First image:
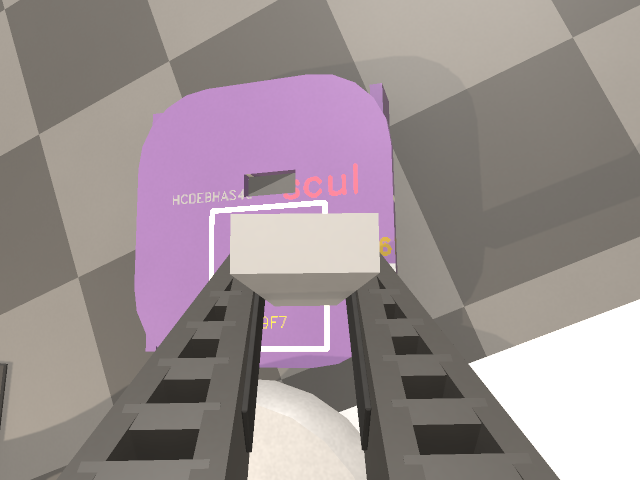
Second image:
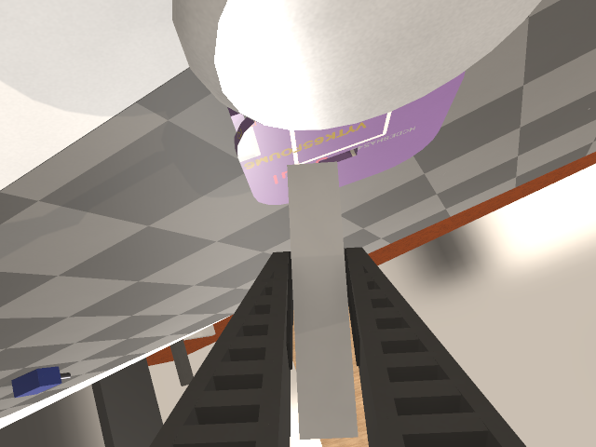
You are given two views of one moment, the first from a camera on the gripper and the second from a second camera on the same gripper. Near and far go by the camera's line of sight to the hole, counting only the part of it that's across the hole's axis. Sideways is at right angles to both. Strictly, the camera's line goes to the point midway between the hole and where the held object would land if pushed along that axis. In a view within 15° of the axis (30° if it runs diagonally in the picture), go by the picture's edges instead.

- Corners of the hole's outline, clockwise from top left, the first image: (244, 174), (295, 169), (295, 192), (244, 196)
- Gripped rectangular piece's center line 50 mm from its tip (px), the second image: (324, 367)
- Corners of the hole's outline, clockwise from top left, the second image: (318, 161), (357, 147), (356, 155), (318, 168)

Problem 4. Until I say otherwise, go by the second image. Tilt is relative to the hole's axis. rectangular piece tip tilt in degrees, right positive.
17

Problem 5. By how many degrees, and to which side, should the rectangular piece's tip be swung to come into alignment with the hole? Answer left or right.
17 degrees, left
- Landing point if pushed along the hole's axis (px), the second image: (297, 130)
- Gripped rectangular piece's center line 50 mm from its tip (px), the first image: (305, 264)
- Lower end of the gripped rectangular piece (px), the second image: (312, 167)
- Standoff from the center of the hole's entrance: 11.5 mm
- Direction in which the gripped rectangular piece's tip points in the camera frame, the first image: [-0.02, 0.16, 0.99]
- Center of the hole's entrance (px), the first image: (269, 183)
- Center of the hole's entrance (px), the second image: (338, 158)
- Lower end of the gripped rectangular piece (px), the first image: (305, 293)
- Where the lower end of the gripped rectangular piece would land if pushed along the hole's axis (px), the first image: (320, 295)

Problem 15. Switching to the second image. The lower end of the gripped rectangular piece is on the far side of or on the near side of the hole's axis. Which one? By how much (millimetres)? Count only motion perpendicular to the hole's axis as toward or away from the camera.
Near side, 28.9 mm

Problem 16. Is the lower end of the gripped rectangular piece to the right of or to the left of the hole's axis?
Left

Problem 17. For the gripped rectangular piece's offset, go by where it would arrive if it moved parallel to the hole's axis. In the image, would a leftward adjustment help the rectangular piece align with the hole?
No

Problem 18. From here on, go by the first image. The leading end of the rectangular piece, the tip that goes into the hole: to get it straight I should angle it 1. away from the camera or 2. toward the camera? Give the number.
2
